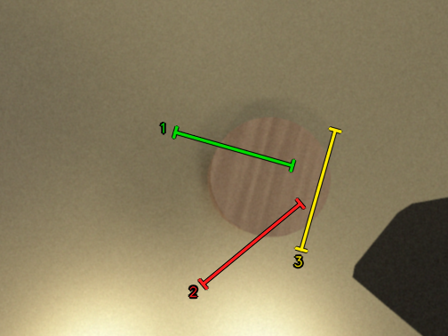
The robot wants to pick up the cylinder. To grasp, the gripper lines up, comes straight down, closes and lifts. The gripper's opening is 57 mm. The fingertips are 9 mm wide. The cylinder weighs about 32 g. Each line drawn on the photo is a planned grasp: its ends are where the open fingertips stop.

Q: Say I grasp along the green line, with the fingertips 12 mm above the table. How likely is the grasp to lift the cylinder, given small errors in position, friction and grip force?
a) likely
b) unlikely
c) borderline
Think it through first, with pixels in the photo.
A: Open fingertips: (175, 132) and (292, 165)
Way in: a finger hits the cylinder at (301, 154).
Answer: b
